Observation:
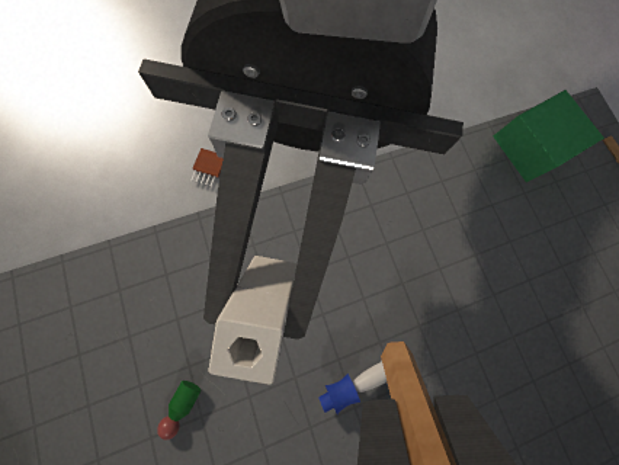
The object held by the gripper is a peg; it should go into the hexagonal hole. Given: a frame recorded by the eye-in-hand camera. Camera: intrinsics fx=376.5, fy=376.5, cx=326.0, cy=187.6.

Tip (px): (396, 353)
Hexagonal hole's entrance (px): (245, 352)
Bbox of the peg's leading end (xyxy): [381, 340, 411, 366]
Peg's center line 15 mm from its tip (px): (411, 400)
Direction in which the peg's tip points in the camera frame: [0.00, -0.14, 0.99]
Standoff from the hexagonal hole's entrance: 5.4 mm
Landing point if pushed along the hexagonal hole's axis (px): (392, 340)
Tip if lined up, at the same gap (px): (240, 366)
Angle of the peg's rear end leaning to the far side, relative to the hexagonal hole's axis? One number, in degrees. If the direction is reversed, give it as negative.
0
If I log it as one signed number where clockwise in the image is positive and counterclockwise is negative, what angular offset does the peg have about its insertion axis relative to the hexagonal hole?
-16°
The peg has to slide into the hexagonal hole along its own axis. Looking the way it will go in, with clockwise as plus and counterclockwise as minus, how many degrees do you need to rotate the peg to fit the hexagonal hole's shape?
+16°
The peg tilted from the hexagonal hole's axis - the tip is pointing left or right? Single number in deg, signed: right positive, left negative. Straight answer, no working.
0
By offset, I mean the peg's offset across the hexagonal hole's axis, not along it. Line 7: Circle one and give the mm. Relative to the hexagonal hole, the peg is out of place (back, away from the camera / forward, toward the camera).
Forward, toward the camera, 4.3 mm
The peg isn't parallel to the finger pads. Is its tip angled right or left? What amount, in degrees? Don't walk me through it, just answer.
Left, 1°
